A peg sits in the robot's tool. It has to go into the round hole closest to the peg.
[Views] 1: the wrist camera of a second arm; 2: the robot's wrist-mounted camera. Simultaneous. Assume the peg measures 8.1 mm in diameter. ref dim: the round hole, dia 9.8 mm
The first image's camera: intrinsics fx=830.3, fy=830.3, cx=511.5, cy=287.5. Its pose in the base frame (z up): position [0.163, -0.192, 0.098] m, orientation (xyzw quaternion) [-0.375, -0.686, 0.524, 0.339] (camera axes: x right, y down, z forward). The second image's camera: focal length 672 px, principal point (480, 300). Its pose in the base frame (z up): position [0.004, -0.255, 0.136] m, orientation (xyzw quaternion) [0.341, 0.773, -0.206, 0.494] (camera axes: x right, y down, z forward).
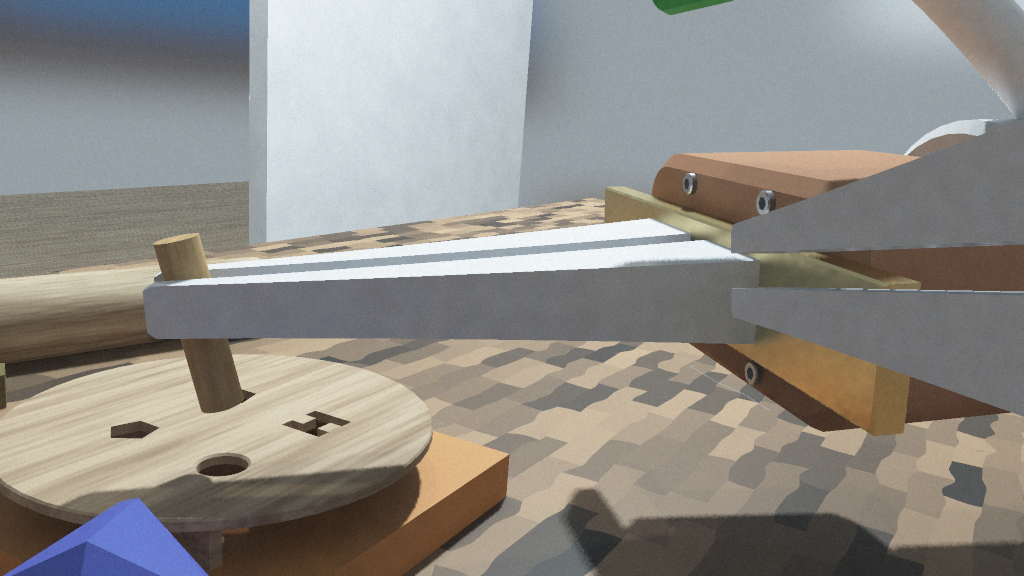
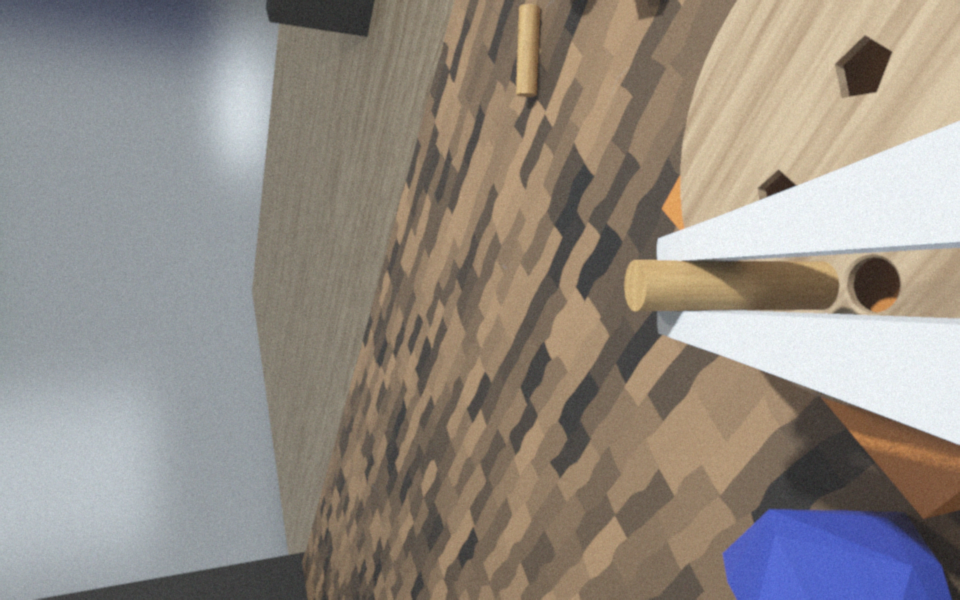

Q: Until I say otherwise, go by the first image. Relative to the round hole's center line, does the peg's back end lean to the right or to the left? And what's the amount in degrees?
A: 14 deg left
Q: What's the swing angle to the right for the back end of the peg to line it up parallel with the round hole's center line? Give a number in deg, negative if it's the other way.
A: 14
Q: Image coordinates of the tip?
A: (222, 404)
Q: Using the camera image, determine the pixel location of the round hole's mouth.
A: (222, 464)
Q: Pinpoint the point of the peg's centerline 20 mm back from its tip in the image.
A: (195, 307)
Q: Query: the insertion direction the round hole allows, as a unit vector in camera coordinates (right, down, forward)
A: [-0.07, 0.97, 0.22]
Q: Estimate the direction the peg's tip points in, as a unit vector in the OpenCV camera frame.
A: [0.17, 0.95, 0.26]
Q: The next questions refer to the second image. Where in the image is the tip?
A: (821, 285)
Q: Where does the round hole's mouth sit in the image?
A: (870, 285)
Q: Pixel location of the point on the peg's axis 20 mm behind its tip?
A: (712, 285)
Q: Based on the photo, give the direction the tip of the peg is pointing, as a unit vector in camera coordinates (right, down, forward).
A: [0.98, 0.00, 0.20]
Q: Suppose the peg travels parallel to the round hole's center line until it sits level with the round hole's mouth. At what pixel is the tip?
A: (871, 285)
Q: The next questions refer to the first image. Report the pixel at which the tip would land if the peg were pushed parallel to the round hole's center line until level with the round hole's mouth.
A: (223, 464)
